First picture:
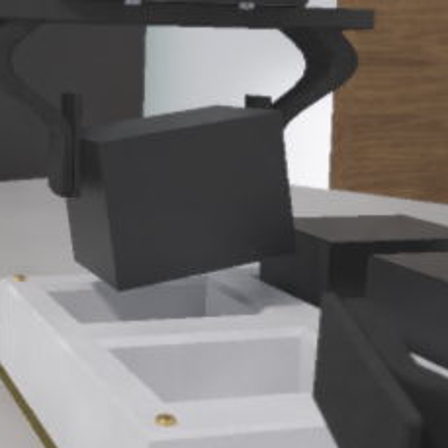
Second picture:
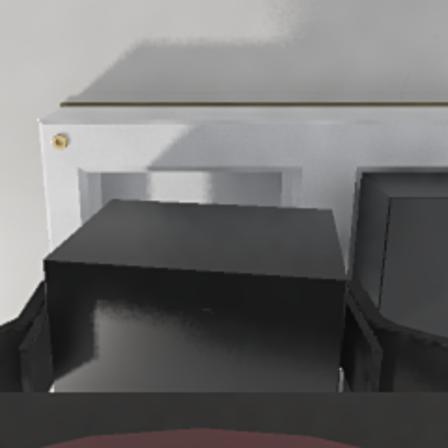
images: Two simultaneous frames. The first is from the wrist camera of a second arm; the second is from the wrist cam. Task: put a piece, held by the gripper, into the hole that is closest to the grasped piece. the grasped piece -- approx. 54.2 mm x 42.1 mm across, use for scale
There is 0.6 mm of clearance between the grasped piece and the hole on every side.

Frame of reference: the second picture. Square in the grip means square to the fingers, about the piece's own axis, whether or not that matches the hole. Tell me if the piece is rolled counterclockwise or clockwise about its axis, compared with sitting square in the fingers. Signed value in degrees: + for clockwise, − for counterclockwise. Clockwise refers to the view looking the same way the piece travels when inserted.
0
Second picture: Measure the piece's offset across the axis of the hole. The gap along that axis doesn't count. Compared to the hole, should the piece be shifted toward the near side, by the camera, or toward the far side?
Toward the near side, 4 mm.
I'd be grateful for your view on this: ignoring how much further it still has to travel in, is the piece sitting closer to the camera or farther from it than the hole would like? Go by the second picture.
farther
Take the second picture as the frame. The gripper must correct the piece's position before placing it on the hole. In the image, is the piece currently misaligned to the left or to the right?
To the right
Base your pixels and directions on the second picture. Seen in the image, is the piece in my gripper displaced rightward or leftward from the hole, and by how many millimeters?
Rightward, 7 mm
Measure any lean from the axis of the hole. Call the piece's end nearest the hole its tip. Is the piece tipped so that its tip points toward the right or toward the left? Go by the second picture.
Its tip points toward the right.
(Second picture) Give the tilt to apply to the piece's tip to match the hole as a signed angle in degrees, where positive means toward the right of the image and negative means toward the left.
-9°
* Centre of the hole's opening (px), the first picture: (151, 297)
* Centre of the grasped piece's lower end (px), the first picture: (180, 258)
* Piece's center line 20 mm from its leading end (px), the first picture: (172, 192)
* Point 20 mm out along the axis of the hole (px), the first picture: (153, 232)
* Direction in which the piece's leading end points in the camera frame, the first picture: [0.14, 0.98, 0.14]
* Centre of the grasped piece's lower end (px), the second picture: (218, 282)
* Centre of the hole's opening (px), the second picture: (190, 249)
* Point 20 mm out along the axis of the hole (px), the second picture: (188, 280)
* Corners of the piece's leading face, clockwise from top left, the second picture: (112, 198), (332, 208), (321, 363), (119, 345)
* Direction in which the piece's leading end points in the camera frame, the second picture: [0.16, -0.28, 0.95]
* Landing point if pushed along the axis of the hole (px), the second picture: (216, 262)
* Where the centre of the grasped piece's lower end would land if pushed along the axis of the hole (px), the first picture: (178, 299)
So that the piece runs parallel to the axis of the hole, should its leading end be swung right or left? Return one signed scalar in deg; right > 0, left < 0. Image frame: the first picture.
-9
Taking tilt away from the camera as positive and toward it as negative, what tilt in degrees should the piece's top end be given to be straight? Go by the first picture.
+3°
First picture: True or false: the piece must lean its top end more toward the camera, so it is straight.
False
